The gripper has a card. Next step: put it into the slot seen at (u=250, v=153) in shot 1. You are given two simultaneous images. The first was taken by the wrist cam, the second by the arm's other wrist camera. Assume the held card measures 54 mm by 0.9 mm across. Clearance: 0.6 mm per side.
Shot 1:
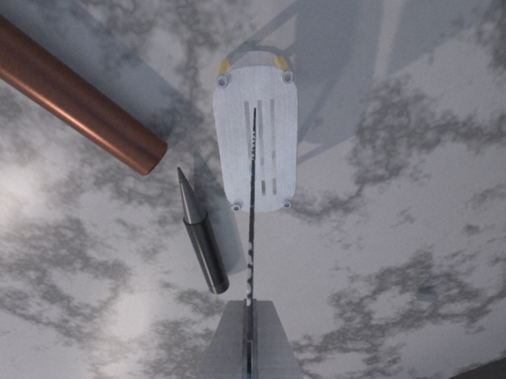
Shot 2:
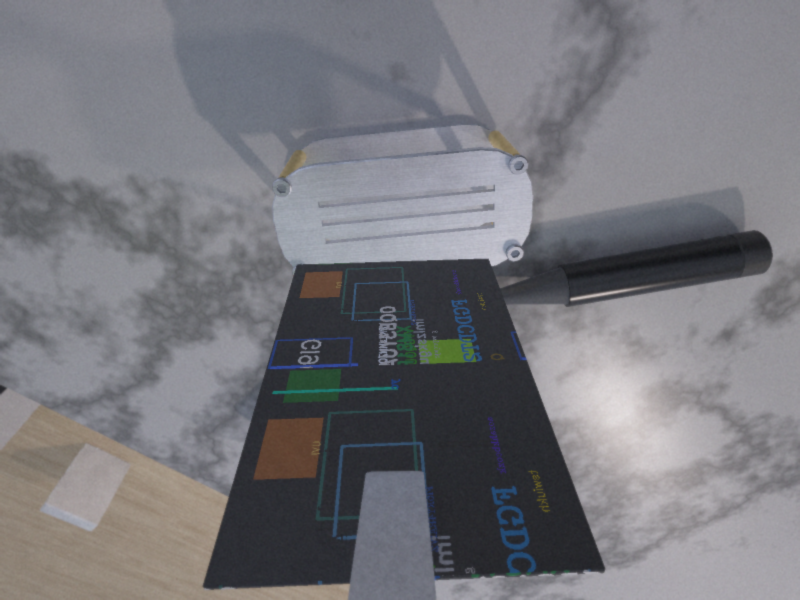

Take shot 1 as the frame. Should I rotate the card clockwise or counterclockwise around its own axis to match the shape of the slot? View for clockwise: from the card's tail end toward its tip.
counterclockwise
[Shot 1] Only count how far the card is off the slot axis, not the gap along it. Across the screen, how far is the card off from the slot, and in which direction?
1.6 mm to the right
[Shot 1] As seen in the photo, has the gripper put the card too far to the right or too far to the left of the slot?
It has put it too far to the right.
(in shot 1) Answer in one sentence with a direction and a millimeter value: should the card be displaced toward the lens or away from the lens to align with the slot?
It should be displaced 5.6 mm away from the lens.
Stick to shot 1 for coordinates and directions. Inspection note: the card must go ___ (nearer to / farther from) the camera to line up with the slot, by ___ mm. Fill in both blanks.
Farther from, 5.6 mm
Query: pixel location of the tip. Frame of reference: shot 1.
x=254, y=166
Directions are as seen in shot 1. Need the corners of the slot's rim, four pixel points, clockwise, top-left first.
x=244, y=101, x=248, y=101, x=255, y=195, x=251, y=196
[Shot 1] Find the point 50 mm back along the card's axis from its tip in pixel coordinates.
x=252, y=247
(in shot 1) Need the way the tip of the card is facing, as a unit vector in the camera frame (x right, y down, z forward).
[0.02, -0.57, 0.82]
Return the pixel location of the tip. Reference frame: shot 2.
x=393, y=262
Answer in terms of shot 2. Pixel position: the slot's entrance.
x=409, y=232
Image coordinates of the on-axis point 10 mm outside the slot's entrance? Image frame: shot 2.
x=410, y=246
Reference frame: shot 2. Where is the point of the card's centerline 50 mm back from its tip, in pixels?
x=397, y=388
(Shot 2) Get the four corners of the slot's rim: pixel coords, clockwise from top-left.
x=325, y=237, x=493, y=221, x=493, y=228, x=326, y=243
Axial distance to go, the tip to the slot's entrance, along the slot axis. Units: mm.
23.2 mm
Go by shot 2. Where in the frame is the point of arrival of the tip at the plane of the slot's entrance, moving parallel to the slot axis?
x=391, y=229
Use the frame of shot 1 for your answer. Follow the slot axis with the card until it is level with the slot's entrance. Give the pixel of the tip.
x=252, y=143
